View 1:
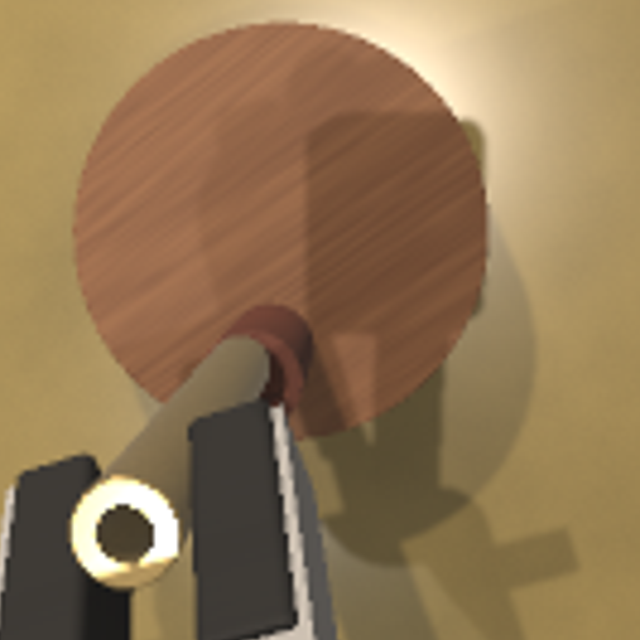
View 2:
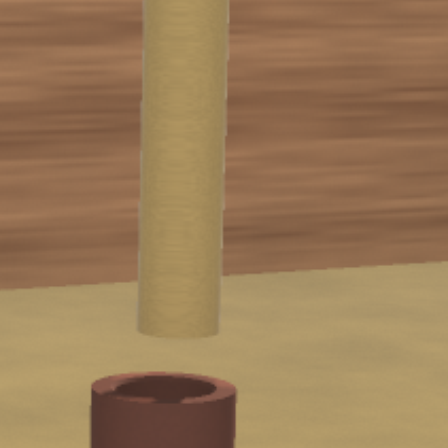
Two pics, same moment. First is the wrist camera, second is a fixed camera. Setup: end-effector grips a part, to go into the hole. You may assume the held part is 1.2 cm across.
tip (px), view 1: [239, 366]
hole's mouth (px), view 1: [250, 382]
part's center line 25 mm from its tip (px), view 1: [227, 385]
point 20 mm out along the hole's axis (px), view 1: [241, 397]
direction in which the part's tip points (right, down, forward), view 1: [0.16, -0.13, 0.98]
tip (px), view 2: [178, 330]
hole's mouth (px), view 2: [163, 387]
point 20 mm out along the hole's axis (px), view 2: [167, 248]
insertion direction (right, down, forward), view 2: [-0.02, 0.98, 0.18]
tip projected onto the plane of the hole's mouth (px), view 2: [177, 381]
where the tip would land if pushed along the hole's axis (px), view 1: [243, 361]
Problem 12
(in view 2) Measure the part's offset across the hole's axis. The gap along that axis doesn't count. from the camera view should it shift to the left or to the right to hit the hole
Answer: to the left
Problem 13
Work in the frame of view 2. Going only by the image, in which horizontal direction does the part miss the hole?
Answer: Rightward
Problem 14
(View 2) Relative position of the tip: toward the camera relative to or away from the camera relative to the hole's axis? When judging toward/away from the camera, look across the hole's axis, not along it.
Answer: away
